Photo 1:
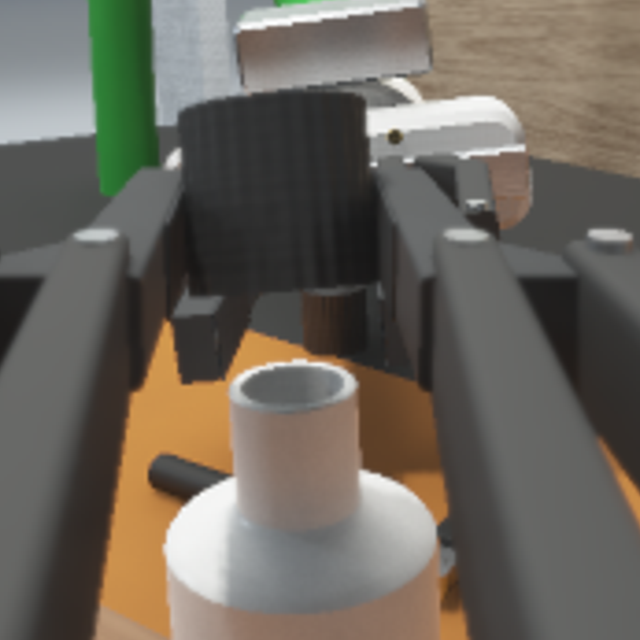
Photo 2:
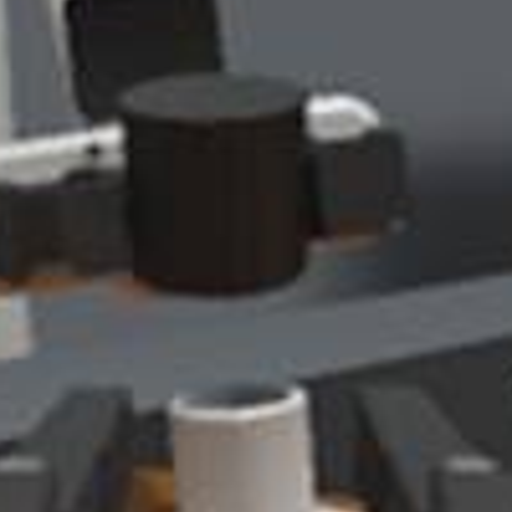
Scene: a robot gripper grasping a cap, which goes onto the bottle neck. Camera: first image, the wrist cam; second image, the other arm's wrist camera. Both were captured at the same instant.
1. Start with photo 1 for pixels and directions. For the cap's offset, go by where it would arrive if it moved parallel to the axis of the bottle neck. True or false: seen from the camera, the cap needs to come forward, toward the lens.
False

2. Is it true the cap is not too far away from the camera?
Yes

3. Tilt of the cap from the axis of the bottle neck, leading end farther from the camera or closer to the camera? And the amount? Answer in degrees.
16° closer
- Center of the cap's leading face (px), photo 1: (285, 289)
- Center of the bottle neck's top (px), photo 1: (292, 384)
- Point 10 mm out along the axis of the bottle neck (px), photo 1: (288, 322)
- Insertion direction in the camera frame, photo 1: [0.06, 0.99, 0.15]
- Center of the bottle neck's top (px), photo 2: (237, 398)
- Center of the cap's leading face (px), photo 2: (219, 263)
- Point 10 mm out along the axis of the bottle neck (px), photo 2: (231, 330)
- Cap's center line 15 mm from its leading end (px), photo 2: (216, 168)
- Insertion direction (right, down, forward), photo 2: [0.08, 0.98, 0.18]
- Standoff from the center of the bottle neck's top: 18.4 mm
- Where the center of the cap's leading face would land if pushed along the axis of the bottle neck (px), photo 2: (229, 383)
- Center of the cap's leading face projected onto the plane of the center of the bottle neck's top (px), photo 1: (292, 413)
